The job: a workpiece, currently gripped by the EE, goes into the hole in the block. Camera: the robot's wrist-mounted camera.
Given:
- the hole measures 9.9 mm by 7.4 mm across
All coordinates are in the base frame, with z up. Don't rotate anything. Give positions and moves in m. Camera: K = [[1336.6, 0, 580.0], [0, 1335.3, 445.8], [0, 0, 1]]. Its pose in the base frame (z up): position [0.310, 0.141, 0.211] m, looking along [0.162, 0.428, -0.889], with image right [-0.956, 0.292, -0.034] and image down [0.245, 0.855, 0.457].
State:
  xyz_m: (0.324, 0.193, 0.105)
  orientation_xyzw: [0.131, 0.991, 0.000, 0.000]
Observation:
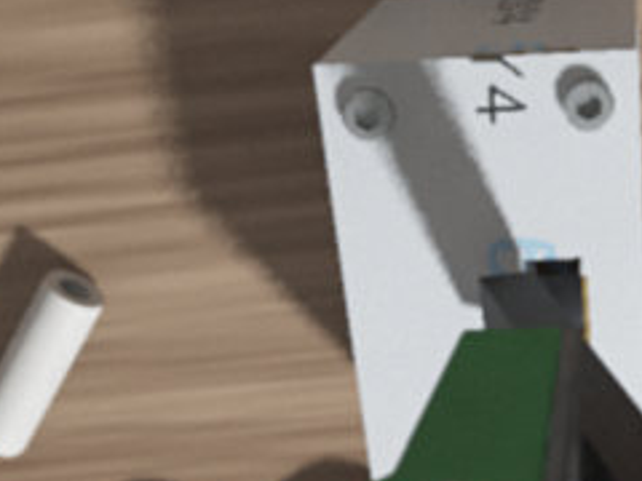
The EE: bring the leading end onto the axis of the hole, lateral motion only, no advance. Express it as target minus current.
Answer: (-0.005, 0.001, 0.000)
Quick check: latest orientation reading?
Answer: [0.131, 0.991, 0.000, 0.000]
